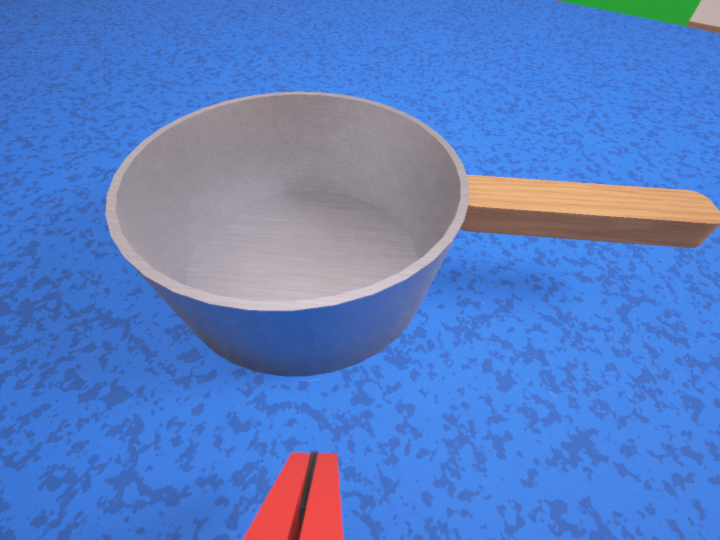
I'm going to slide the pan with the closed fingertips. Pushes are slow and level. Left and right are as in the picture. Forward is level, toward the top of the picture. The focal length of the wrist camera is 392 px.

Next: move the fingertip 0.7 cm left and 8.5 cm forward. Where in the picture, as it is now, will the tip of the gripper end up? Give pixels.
[314, 259]

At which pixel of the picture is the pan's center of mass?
[314, 236]

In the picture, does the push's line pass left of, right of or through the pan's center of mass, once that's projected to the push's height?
Through it

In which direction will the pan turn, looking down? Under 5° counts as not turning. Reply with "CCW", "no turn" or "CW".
no turn

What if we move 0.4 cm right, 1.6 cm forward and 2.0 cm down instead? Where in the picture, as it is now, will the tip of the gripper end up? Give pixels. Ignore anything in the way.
[331, 432]

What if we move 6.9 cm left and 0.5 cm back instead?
[76, 478]
